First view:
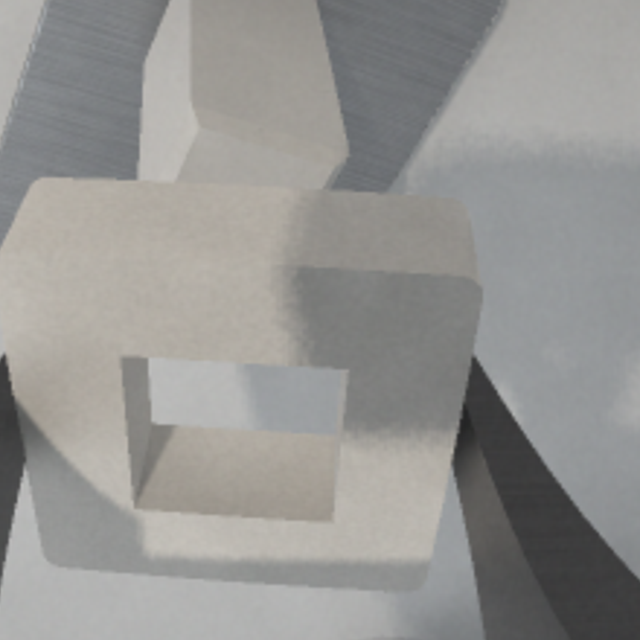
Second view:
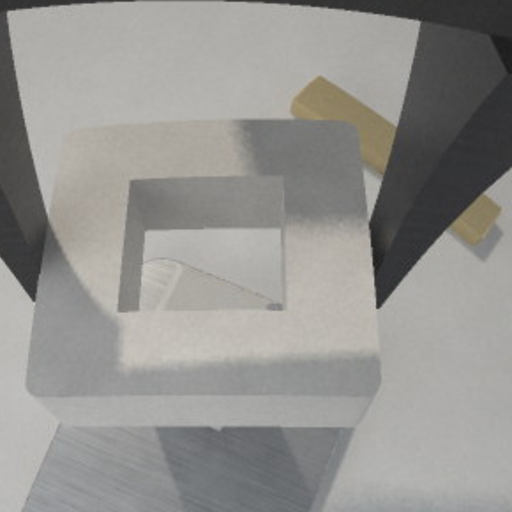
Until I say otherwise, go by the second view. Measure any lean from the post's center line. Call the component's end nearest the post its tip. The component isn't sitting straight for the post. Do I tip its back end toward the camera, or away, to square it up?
Toward
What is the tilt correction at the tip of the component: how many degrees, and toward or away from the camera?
6° away from the camera
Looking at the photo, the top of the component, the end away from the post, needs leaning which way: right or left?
right
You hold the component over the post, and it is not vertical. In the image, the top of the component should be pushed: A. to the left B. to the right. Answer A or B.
B
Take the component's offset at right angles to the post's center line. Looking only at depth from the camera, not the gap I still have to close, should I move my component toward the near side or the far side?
Toward the far side.
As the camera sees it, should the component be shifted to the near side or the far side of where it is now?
the far side
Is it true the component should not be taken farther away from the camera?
No
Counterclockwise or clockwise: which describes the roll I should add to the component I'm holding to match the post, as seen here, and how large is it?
Clockwise, 22°.
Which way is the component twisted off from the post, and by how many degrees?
Counterclockwise, 22°
